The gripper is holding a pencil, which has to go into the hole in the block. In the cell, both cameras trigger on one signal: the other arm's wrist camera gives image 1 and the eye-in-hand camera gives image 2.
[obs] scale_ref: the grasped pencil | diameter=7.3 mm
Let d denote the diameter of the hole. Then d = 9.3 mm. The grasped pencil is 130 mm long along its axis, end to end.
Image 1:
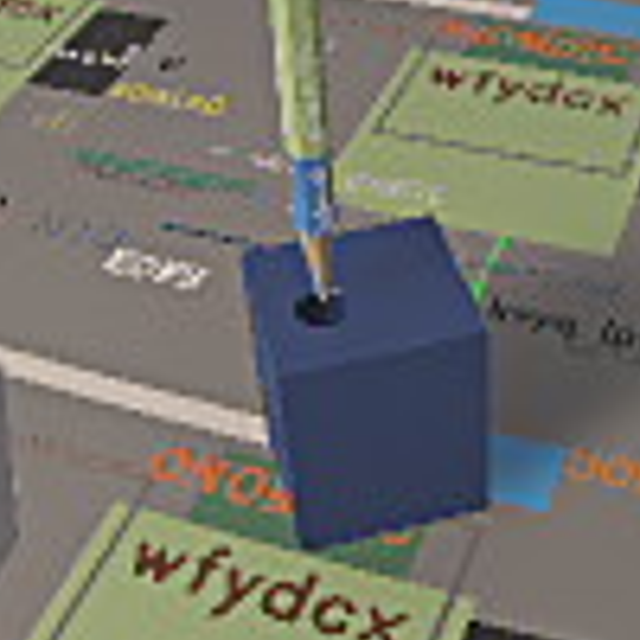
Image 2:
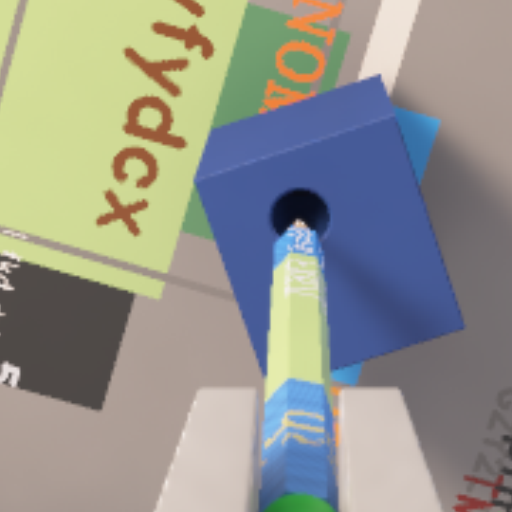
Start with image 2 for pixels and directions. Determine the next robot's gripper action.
It's lined up and straight, so slide it straight in.
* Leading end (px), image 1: x=323, y=299
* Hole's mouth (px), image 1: x=323, y=307
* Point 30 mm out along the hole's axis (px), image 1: x=309, y=171
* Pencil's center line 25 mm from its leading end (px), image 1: x=312, y=186
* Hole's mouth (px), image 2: x=300, y=218
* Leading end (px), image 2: x=299, y=222
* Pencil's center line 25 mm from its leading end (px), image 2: x=299, y=262
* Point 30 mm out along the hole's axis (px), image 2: x=300, y=265
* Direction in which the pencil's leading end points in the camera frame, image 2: [0.00, -0.17, 0.99]
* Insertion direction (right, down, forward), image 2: [0.00, -0.17, 0.99]
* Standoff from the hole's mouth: 2.1 mm
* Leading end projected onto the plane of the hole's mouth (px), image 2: x=299, y=219
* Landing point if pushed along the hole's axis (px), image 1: x=324, y=308
